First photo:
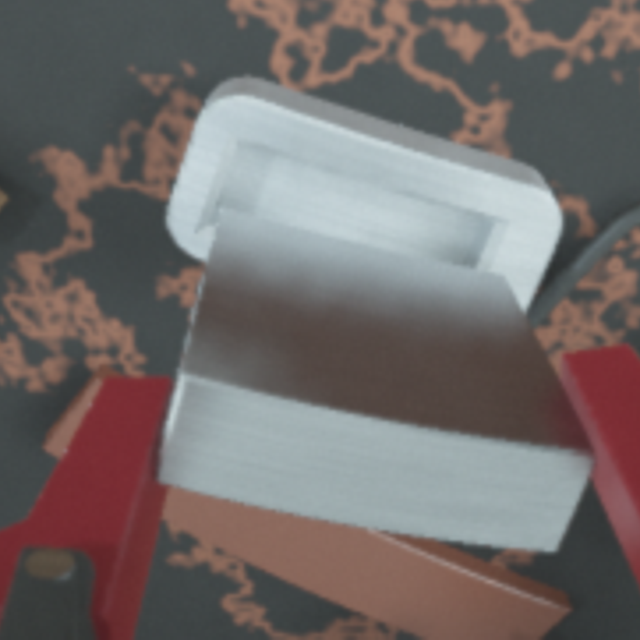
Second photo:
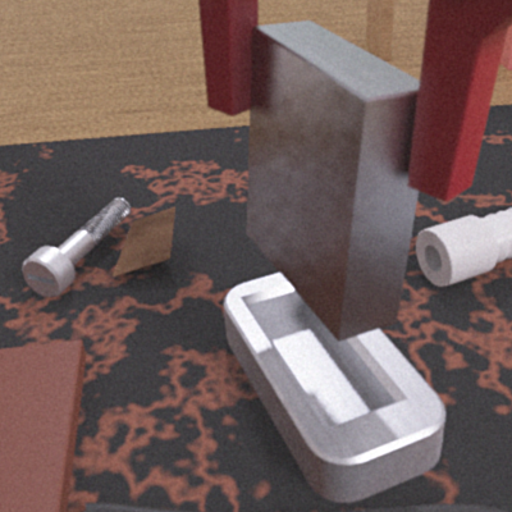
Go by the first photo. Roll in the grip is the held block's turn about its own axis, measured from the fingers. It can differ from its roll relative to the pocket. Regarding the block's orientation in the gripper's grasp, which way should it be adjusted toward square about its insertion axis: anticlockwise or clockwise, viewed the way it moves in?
Anticlockwise
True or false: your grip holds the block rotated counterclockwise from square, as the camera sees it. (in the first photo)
False
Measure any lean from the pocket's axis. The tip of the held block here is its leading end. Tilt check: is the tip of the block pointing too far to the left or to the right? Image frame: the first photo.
left
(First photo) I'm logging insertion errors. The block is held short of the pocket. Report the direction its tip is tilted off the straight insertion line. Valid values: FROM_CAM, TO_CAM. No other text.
FROM_CAM
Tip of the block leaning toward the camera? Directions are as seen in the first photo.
No
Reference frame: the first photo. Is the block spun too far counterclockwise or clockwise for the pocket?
Counterclockwise
